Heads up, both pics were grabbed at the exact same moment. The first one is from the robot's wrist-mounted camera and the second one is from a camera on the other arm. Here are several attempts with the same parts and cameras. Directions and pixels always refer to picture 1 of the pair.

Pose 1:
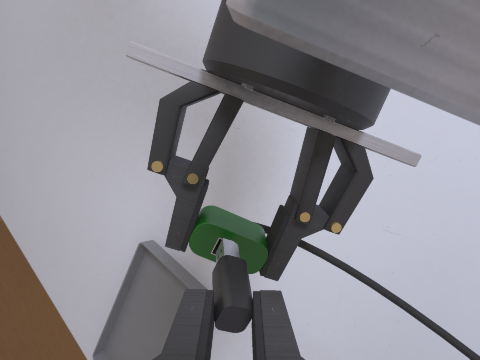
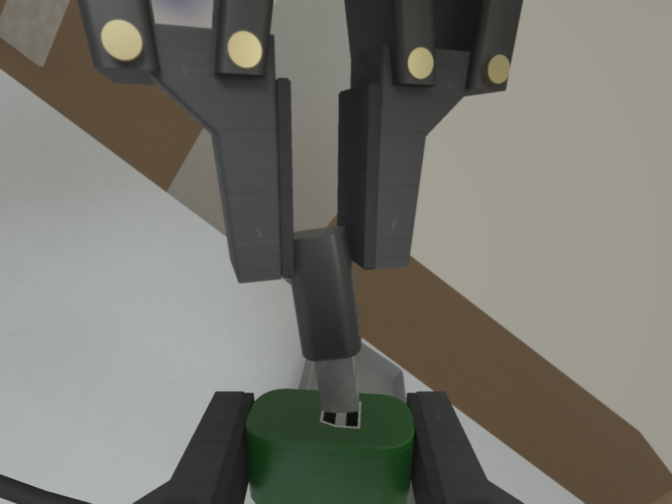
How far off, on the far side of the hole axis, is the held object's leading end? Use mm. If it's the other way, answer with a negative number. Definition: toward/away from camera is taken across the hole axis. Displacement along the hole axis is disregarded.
-5.5

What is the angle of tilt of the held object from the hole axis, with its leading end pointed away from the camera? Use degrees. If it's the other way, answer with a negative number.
-6.8

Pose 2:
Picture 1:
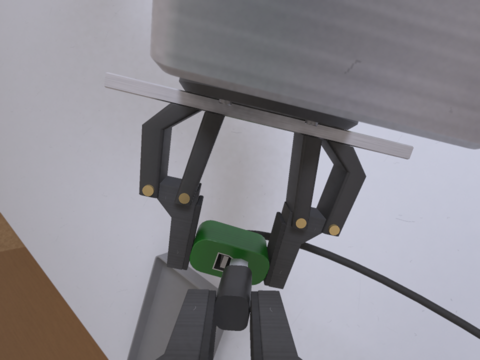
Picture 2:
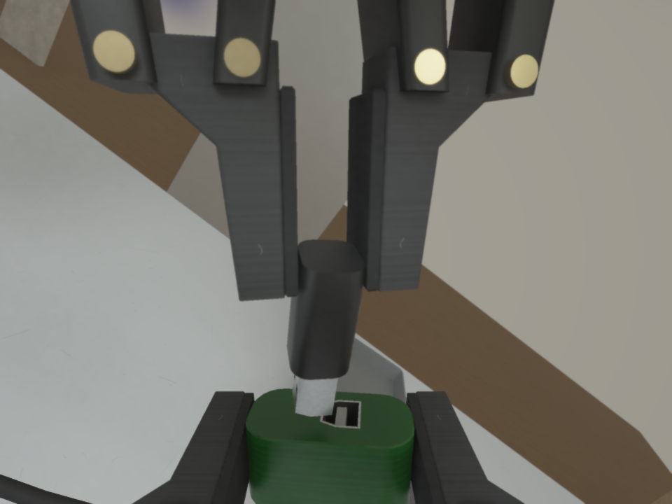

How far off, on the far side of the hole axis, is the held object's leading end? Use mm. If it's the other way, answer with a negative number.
-1.8

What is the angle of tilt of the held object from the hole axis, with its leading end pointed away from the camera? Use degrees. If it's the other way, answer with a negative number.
12.7

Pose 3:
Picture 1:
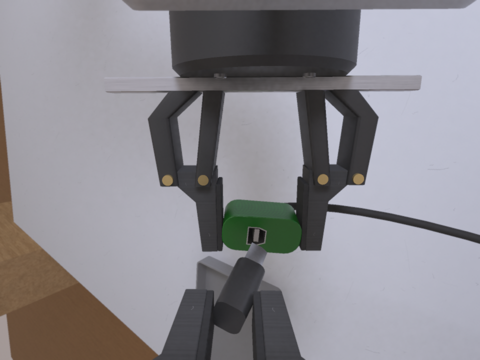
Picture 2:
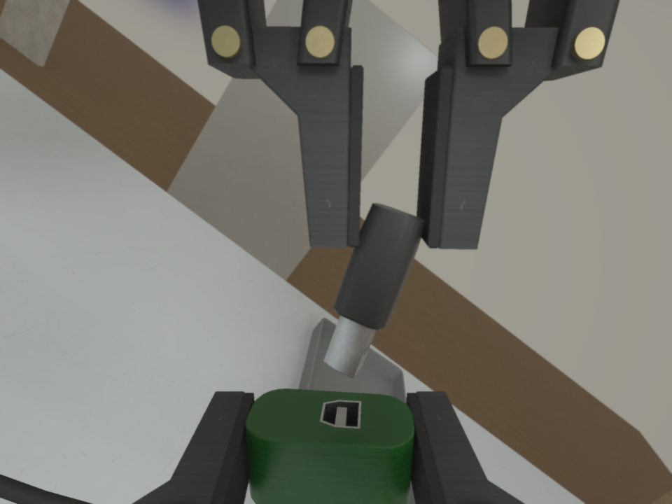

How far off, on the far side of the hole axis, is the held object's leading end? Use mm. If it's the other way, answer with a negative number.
1.3

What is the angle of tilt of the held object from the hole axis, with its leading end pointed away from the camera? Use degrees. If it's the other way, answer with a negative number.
-1.8

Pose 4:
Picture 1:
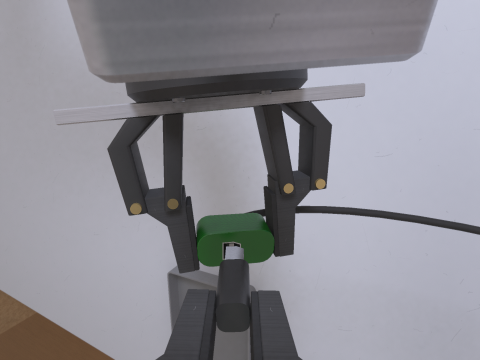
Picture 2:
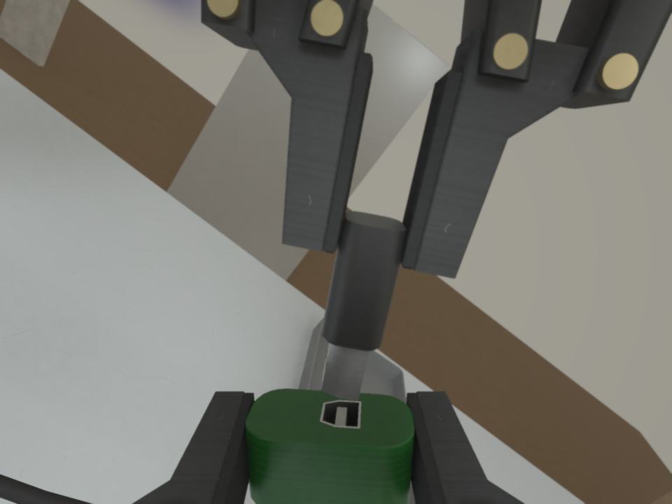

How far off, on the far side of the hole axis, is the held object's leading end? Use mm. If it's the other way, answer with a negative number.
-4.4

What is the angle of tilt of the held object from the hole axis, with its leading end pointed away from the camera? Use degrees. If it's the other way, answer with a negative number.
2.3
